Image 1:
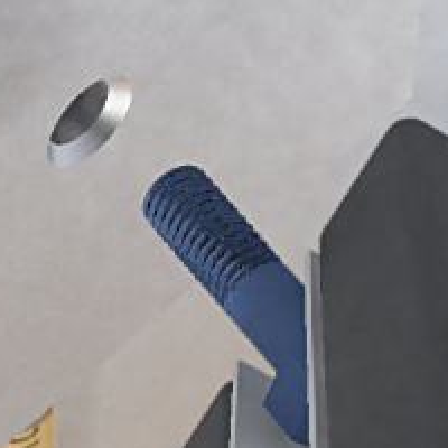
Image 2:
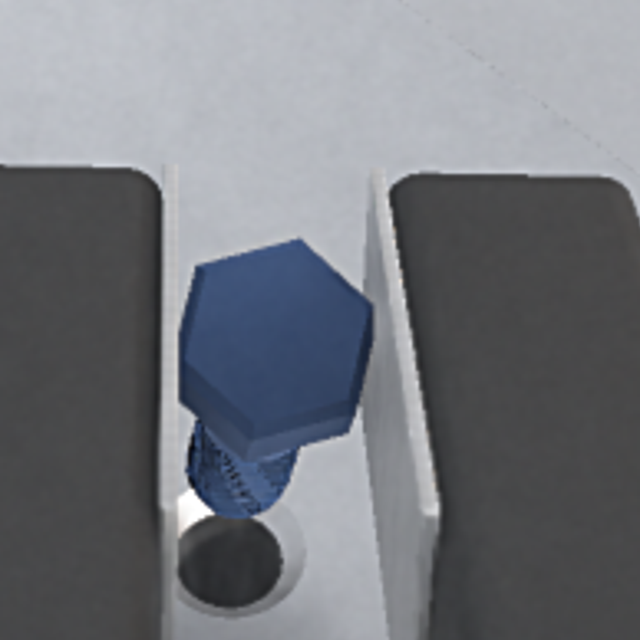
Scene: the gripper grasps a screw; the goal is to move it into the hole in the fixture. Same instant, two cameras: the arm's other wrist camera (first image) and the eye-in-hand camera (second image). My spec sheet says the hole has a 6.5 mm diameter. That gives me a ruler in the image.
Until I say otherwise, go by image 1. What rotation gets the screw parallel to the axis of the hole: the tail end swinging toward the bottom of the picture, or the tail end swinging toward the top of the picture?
up
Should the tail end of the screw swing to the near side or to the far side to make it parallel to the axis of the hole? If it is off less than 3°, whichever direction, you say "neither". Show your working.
If it were straight, the screw would be seen about 66° from end-on
It's seen about 53° from end-on
Its tail end leans 66 - 53 = 13° to the near side, so its tip points to the far side
Answer: far side
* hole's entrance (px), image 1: (89, 121)
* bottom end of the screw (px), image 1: (172, 193)
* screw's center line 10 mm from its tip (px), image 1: (242, 274)
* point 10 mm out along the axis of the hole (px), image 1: (177, 197)
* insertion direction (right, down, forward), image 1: [-0.71, -0.63, 0.31]
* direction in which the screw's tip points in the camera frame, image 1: [-0.56, -0.66, 0.51]
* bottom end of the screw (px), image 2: (237, 470)
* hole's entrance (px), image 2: (229, 549)
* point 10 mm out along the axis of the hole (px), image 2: (237, 465)
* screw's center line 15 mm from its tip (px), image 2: (259, 394)
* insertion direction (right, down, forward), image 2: [-0.04, 0.53, 0.85]
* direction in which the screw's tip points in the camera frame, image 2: [-0.07, 0.30, 0.95]
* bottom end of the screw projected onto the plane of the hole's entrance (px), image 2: (229, 548)
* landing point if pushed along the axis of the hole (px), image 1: (90, 121)
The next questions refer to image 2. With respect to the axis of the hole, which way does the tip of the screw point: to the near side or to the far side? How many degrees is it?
14° to the far side
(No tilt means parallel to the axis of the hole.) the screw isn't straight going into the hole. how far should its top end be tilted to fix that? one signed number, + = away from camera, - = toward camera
+14°
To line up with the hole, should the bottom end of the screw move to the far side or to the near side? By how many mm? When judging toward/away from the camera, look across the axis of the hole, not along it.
0.0 mm
